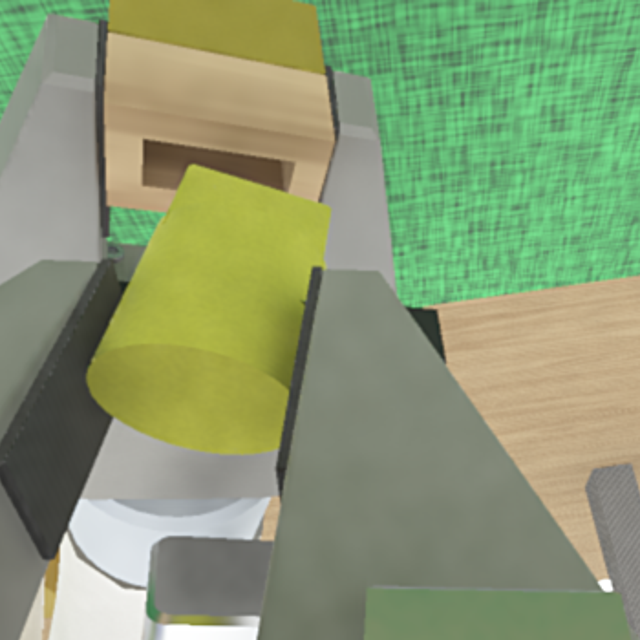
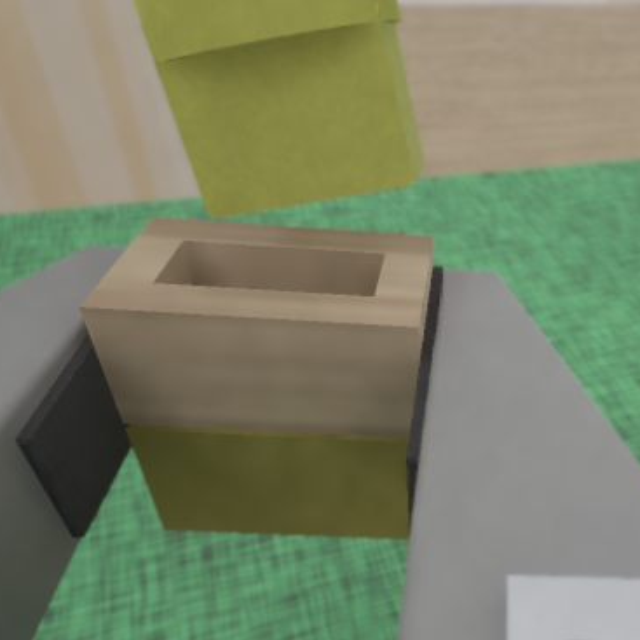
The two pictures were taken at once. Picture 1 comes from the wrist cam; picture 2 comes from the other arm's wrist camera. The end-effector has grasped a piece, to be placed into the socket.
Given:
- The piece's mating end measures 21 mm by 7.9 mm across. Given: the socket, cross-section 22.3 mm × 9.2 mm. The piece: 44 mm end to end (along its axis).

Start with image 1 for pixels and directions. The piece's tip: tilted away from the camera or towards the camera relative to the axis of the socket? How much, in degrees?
Away, 17°

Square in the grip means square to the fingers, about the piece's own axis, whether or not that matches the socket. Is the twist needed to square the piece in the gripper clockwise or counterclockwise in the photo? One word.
counterclockwise

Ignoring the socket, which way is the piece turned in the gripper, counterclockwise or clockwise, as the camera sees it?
It's turned clockwise in the gripper.

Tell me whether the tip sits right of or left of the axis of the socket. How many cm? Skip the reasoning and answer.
Right, 0.56 cm

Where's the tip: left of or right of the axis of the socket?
Right

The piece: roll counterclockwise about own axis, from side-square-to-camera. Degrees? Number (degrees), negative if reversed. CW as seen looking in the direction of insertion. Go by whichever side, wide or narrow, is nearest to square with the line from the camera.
5

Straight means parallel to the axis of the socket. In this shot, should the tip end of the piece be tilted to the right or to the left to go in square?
It should be tilted to the left.

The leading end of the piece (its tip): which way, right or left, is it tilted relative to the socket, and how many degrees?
Right, 11°

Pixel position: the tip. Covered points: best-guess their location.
(258, 207)

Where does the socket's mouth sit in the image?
(218, 173)

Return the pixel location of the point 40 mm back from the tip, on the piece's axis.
(205, 380)

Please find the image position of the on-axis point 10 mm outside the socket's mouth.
(221, 222)

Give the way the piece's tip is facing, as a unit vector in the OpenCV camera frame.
[0.00, -0.71, 0.71]

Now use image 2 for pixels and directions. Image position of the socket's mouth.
(275, 267)

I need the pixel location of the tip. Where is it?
(322, 195)

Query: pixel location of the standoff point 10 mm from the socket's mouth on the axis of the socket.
(260, 177)

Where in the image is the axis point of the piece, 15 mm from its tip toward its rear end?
(276, 31)

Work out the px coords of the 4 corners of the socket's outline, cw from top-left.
(183, 240), (385, 253), (374, 296), (152, 283)

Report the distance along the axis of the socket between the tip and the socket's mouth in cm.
0.78 cm

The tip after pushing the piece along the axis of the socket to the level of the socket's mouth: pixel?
(328, 263)

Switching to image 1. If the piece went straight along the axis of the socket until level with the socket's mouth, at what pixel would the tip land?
(255, 170)
